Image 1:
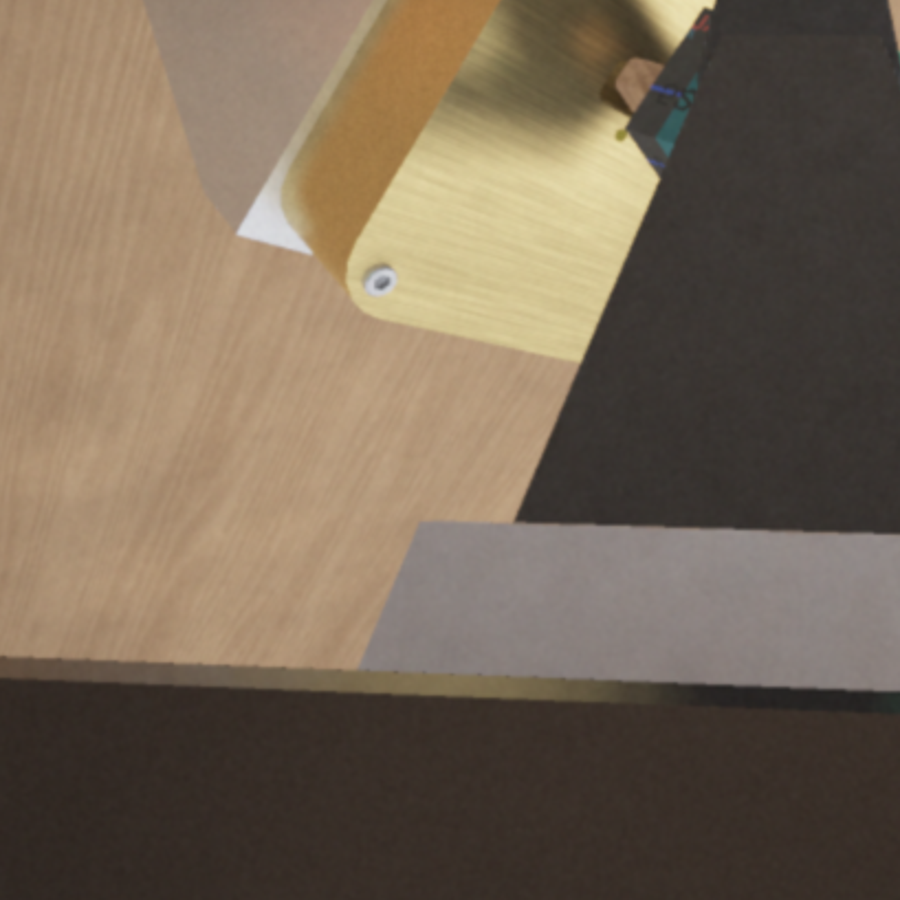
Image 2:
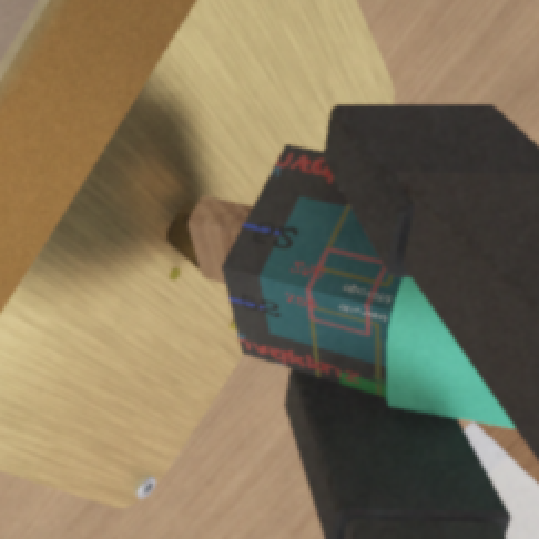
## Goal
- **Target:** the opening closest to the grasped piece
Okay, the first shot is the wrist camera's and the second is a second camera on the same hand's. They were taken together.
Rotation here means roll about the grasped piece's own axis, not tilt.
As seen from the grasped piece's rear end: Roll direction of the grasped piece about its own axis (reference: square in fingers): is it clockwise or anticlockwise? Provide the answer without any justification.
anticlockwise

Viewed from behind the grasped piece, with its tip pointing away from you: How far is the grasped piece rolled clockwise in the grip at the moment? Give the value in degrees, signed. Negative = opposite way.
-31

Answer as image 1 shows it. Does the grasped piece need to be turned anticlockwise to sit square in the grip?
no

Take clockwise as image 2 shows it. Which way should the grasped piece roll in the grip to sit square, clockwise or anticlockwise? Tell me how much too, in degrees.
31° clockwise
